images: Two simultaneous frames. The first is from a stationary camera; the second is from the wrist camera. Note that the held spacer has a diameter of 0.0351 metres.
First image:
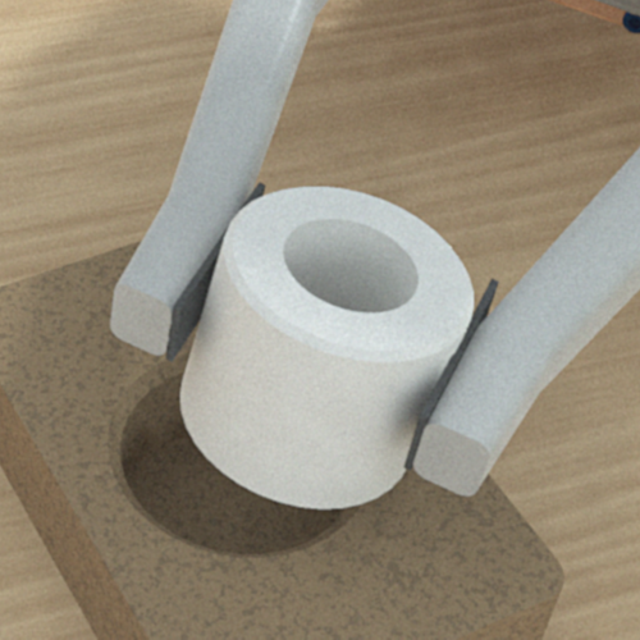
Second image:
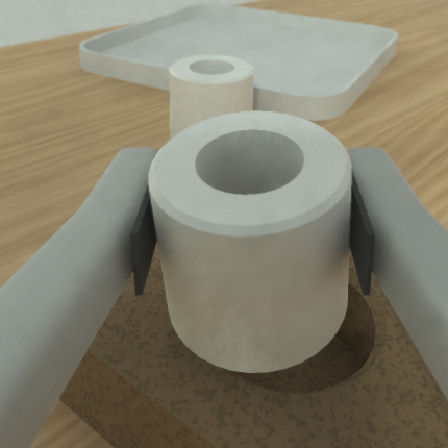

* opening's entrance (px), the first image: (239, 447)
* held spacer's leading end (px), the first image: (296, 415)
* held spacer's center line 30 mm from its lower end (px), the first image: (349, 267)
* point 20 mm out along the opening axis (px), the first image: (253, 359)
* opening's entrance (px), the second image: (288, 307)
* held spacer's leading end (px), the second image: (257, 288)
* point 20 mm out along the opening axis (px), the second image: (294, 225)
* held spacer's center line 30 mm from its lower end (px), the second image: (249, 162)
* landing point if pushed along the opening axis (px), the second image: (256, 320)
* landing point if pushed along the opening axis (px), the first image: (290, 448)
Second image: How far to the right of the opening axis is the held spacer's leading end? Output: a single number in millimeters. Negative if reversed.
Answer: -6.5
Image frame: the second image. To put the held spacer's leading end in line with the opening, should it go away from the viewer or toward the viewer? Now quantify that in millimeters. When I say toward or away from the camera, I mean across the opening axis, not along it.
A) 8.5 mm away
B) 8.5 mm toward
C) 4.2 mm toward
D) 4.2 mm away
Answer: D
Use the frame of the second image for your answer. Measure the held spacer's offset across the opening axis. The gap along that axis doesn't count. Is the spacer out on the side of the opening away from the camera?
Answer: No
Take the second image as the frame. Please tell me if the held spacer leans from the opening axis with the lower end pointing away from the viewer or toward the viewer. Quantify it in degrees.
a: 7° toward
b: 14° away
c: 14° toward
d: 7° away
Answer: d
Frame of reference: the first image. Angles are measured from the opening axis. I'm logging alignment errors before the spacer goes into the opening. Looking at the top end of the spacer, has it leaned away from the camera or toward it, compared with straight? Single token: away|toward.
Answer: away
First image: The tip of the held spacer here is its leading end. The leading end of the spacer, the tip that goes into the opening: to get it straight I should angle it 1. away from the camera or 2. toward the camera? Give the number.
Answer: 1
